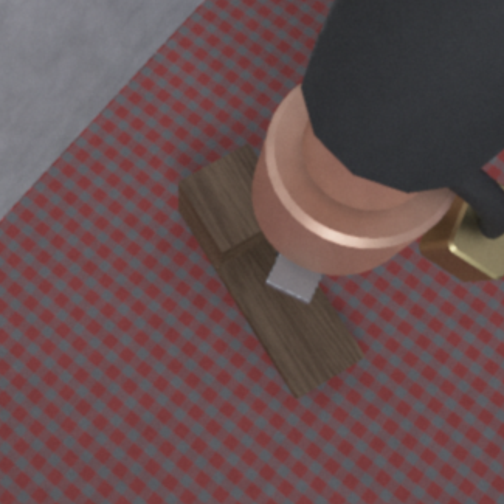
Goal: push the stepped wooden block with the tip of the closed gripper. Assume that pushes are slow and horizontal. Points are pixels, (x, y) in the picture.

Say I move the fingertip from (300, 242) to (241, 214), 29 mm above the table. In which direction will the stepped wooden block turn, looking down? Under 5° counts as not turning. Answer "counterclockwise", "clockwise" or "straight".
counterclockwise
